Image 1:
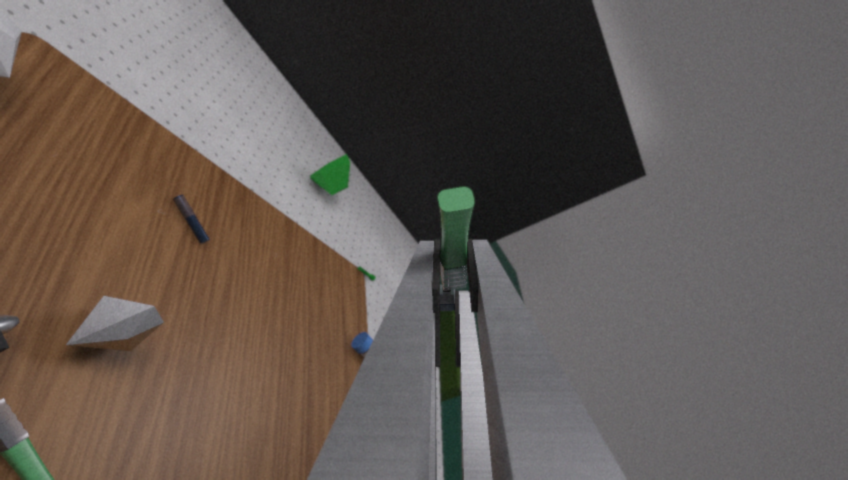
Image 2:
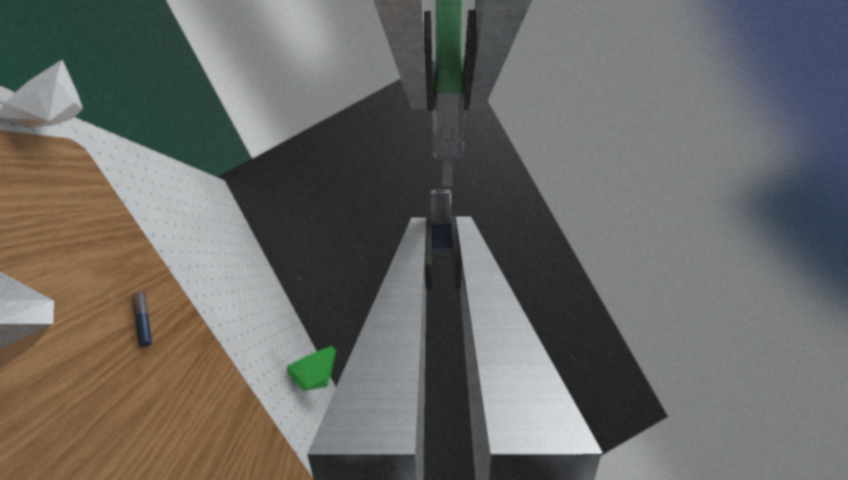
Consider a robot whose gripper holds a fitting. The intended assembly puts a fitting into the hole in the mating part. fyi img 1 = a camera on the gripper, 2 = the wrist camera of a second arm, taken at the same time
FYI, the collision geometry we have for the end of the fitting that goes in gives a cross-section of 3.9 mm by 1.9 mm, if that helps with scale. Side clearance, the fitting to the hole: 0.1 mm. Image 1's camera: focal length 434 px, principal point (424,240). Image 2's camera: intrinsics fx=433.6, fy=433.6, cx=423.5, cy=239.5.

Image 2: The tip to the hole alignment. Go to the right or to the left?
Left

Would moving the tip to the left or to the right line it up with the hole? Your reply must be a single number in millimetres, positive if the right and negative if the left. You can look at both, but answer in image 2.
-2.7

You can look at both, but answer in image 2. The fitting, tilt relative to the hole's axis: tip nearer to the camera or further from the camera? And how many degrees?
Further, 2 degrees

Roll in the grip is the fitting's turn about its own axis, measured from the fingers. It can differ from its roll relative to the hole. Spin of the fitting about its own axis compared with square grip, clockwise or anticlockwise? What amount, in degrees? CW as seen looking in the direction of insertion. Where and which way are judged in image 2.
Unclear from this view: probably between 0 degrees and 31 degrees anticlockwise. A closer look or another angle would help.

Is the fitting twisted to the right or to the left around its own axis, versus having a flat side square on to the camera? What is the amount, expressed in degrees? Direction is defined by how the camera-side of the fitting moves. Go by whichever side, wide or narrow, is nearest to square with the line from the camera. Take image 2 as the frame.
Can't tell exactly from this view: probably between 8 degrees left and 39 degrees right. A closer look or another angle would help.

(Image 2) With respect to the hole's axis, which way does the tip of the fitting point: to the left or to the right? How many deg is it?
Left, 1 degree

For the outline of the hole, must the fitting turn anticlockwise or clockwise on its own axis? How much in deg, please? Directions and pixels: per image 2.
Unclear from this view: probably between 33 degrees clockwise and 2 degrees clockwise. A closer look or another angle would help.
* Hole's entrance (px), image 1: (446,289)
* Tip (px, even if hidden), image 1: (452,287)
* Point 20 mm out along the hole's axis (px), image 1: (446,272)
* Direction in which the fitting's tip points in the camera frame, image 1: [0.04, 0.44, 0.90]
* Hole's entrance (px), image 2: (440,191)
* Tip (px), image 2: (447,185)
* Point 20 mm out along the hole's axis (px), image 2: (440,139)
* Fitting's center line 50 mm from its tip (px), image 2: (448,44)
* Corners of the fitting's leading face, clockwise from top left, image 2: (442,185), (452,185), (453,186), (443,186)
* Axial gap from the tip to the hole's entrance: 2.2 mm
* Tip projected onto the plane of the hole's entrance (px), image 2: (447,191)
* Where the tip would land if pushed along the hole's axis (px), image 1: (452,289)

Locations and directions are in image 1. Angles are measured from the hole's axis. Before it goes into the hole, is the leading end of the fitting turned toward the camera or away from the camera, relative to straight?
away

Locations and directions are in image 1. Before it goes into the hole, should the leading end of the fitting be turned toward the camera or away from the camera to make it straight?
toward
